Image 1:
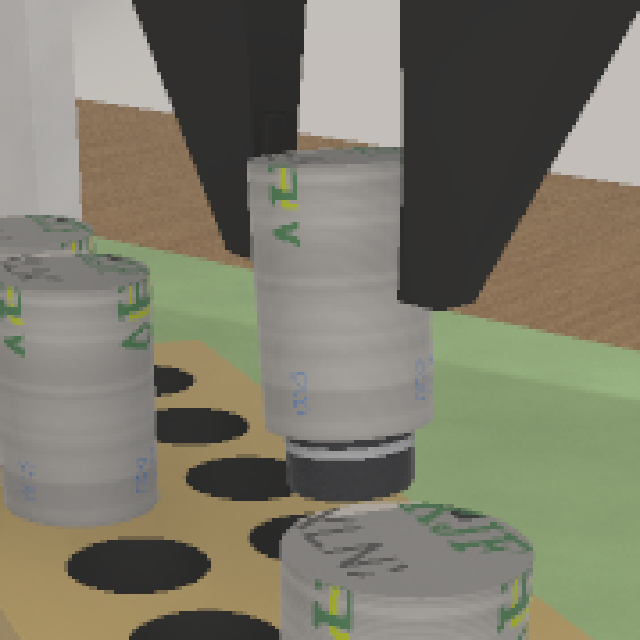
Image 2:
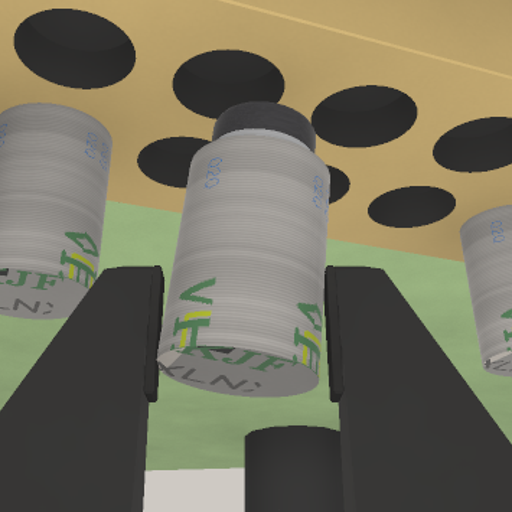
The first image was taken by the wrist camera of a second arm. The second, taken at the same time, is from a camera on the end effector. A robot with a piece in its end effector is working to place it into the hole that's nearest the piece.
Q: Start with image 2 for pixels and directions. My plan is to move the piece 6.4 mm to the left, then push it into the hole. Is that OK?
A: No. Swing the piece's tail end 6 deg to the right, pivoting on its tip. Then make that move, and push it straight in.
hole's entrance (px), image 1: (318, 538)
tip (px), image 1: (351, 485)
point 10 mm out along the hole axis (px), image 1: (319, 472)
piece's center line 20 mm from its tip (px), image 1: (345, 337)
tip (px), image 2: (265, 131)
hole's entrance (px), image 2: (228, 87)
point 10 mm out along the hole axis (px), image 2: (228, 132)
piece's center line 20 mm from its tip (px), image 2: (253, 234)
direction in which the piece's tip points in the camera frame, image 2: [0.11, -0.85, 0.52]
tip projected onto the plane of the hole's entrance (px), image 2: (264, 86)
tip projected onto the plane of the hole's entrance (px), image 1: (349, 551)
